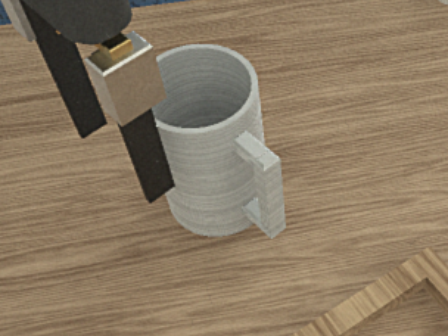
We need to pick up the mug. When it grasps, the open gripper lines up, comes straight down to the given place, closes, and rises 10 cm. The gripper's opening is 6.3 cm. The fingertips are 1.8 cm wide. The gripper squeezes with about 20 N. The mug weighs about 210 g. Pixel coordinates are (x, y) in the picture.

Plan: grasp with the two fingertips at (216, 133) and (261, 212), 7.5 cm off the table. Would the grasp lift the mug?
Yes
